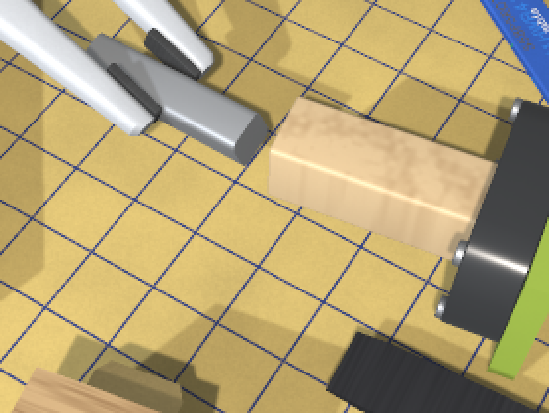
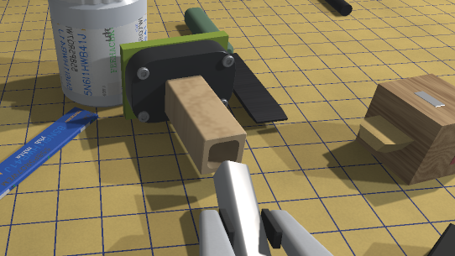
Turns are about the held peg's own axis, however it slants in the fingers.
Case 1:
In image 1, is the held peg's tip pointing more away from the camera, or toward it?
Toward
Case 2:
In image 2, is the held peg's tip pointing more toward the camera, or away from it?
Away
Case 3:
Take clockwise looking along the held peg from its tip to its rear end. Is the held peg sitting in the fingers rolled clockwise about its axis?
No
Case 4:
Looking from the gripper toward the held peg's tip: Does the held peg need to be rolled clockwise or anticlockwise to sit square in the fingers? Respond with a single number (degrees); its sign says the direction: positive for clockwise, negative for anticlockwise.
-17.5
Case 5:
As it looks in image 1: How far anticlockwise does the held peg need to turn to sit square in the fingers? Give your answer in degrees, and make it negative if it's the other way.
-17.5
